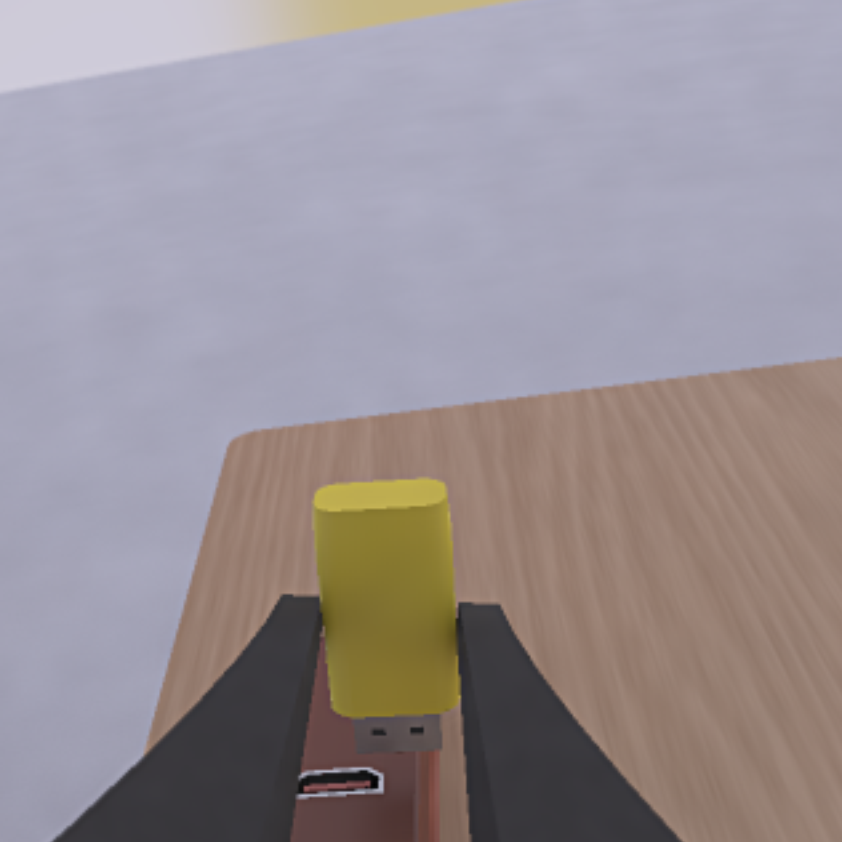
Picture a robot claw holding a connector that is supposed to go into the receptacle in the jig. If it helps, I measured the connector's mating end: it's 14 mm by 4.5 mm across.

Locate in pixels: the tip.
(399, 744)
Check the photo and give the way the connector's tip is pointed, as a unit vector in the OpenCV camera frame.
[0.09, 0.90, 0.43]
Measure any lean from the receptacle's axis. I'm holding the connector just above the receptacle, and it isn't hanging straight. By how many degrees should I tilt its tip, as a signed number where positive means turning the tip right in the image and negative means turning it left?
4°
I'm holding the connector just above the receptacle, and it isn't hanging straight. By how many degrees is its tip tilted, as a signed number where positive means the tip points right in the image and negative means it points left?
-4°
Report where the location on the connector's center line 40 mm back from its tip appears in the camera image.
(382, 525)
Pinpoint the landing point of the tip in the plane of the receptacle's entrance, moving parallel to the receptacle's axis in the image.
(404, 775)
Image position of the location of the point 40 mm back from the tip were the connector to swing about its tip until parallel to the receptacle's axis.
(365, 531)
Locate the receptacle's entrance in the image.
(335, 782)
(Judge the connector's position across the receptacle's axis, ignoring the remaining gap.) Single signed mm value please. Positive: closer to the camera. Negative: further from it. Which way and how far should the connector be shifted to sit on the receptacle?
-1.4
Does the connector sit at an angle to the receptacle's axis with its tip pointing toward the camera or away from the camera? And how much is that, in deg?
Toward, 2°
